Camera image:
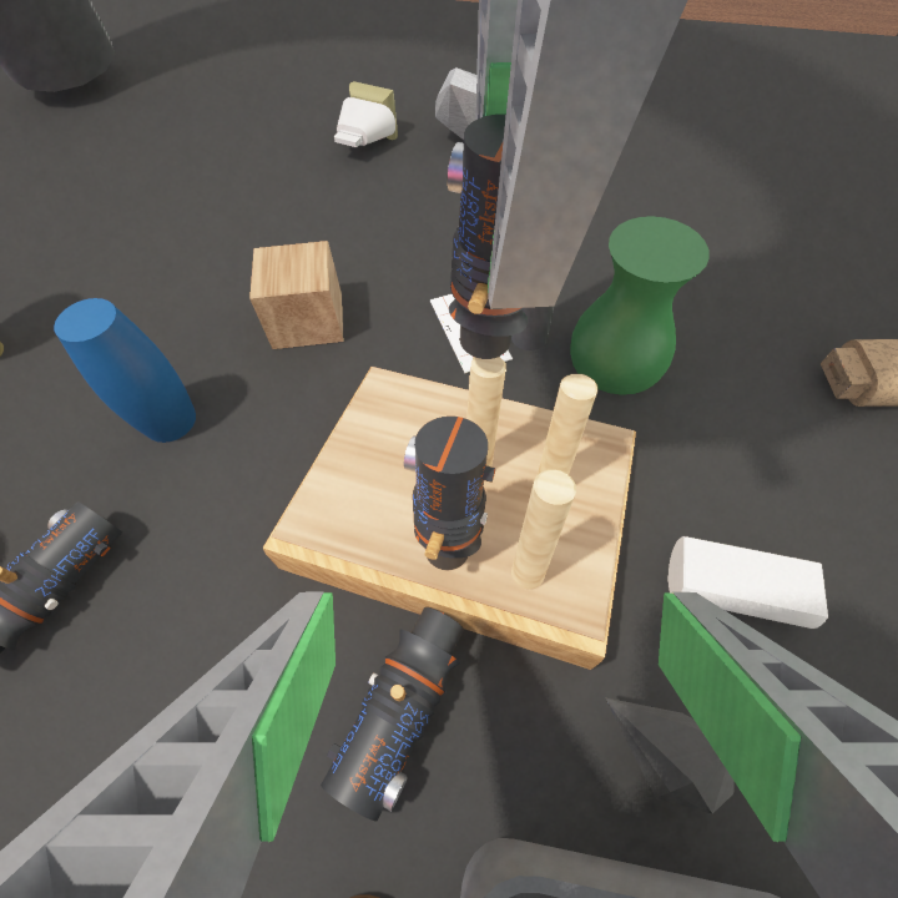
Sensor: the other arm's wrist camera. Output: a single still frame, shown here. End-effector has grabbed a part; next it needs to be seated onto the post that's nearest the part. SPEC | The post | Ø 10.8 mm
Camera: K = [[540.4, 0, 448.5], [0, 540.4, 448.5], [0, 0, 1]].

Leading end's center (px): (484, 340)
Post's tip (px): (488, 363)
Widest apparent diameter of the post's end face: 30 px
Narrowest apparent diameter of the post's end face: 21 px
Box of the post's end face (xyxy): [473, 353, 503, 374]
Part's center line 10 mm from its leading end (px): (488, 314)
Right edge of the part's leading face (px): (510, 343)
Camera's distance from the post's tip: 16.6 cm
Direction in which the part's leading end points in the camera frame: [-0.03, 0.54, 0.84]
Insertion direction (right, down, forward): [-0.02, 0.62, 0.79]
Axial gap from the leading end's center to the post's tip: 8.9 mm
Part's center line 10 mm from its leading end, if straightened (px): (487, 312)
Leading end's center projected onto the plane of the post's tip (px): (482, 363)

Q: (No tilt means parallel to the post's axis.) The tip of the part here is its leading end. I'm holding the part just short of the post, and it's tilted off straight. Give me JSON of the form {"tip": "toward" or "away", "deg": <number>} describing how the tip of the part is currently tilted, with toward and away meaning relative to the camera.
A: {"tip": "away", "deg": 5.6}

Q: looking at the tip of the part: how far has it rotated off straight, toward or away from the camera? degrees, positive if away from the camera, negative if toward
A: +5.6°

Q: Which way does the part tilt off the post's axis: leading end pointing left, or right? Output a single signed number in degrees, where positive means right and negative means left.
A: -1.3
